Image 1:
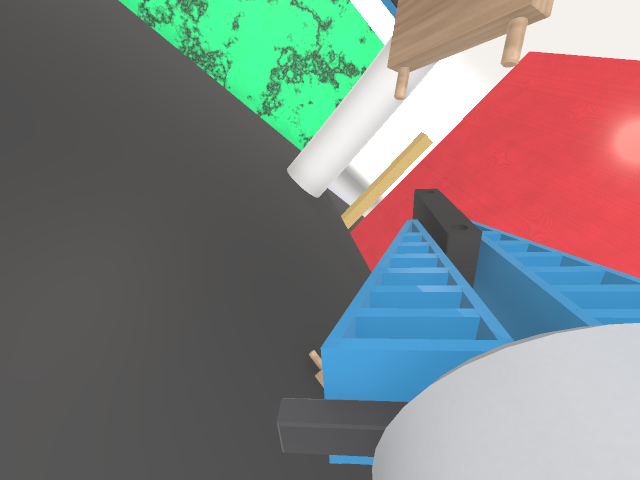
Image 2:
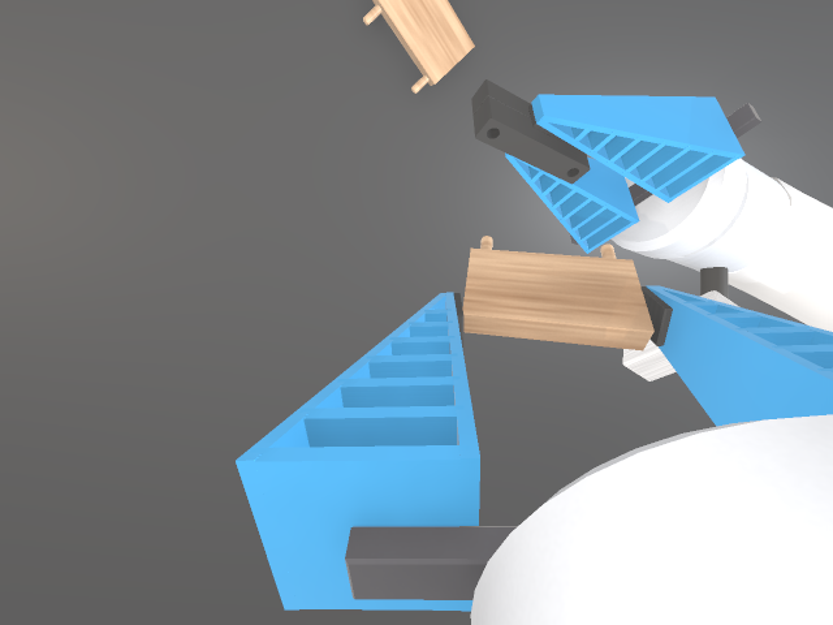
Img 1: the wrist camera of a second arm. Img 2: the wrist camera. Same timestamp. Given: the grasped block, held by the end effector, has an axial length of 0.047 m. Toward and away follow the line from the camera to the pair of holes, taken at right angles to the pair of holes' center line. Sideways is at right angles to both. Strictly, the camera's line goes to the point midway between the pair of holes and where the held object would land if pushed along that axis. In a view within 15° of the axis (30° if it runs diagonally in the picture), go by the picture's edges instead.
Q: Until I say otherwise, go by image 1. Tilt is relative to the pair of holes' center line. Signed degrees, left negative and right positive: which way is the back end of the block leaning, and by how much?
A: +5°

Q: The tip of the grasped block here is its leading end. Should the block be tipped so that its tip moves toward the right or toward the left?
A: Its tip should move toward the right.

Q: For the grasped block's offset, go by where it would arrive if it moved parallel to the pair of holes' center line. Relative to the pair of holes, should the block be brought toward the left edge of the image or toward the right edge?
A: It should be brought toward the right edge.

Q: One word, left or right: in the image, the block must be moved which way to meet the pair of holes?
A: right

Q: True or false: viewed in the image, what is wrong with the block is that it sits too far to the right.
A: False

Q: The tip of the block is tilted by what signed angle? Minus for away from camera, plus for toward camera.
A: +20°

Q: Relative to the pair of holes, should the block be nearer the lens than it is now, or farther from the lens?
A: Farther
